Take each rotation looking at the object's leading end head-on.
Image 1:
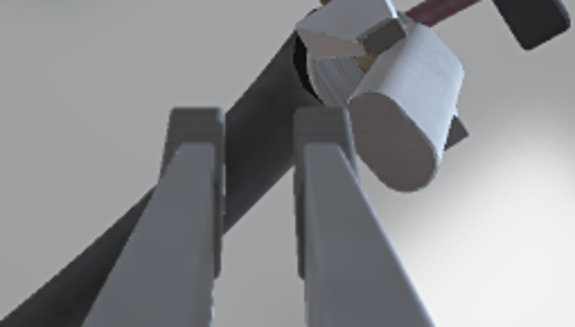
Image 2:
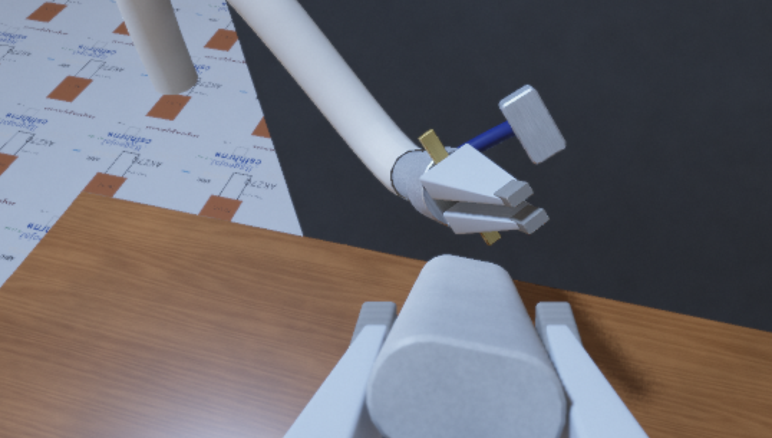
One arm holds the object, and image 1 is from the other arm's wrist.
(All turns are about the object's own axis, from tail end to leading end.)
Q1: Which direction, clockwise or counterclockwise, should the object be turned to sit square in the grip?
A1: Clockwise
